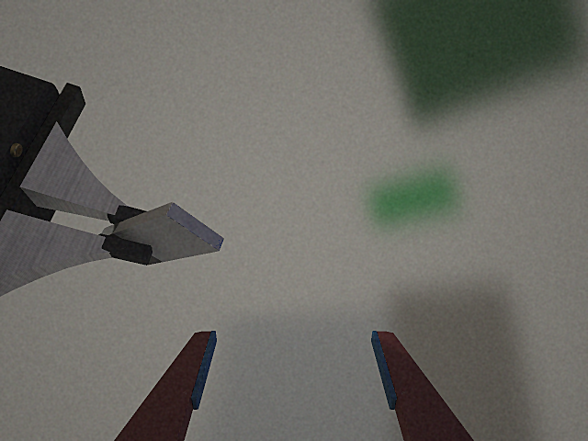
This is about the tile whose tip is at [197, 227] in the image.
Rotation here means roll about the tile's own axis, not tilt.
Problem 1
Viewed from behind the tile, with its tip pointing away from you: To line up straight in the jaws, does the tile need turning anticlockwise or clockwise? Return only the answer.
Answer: Clockwise
